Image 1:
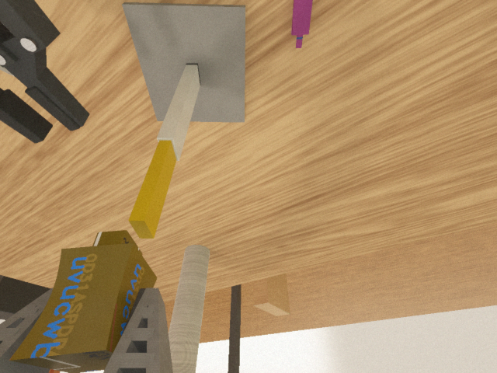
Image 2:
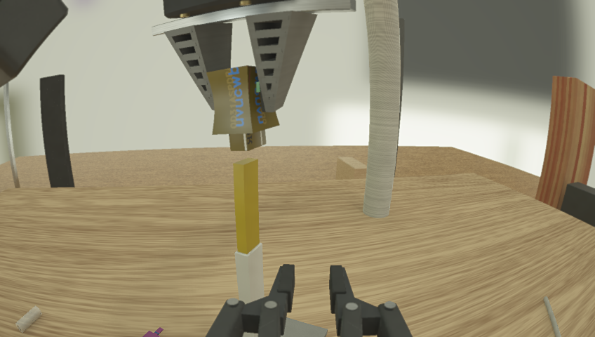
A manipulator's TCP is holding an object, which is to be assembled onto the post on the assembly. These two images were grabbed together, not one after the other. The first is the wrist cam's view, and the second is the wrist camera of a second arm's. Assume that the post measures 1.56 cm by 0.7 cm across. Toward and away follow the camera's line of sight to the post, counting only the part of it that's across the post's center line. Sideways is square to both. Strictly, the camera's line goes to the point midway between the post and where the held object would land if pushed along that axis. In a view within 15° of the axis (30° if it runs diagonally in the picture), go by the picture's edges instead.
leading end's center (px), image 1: [121, 243]
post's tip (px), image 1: [141, 229]
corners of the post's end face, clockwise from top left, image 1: [128, 220], [144, 220], [154, 238], [139, 238]
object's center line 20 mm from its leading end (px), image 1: [107, 291]
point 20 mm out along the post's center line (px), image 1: [127, 272]
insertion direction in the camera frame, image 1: [0.00, -0.75, 0.66]
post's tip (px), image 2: [245, 161]
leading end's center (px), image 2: [249, 147]
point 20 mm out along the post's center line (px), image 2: [245, 125]
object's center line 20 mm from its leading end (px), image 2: [245, 110]
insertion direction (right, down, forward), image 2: [-0.03, 0.96, 0.26]
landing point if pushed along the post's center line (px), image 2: [249, 163]
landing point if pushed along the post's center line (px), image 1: [128, 225]
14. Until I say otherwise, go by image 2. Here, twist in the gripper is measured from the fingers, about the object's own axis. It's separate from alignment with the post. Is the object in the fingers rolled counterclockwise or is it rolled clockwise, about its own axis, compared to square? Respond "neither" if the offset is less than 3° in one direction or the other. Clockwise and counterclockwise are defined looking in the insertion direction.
neither
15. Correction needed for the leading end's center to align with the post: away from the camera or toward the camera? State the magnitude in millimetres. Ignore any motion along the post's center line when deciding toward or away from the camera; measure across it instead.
5.8 mm away
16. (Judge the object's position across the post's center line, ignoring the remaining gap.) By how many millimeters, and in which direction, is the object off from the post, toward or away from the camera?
5.8 mm toward the camera
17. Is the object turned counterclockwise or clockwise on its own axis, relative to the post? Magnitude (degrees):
1° counterclockwise
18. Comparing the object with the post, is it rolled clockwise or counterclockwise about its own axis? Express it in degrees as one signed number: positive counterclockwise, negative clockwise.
1
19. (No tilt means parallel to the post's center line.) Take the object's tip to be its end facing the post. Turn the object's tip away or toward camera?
away
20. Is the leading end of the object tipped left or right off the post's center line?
right
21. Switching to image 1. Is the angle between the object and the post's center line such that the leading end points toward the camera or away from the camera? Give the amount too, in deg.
4° away
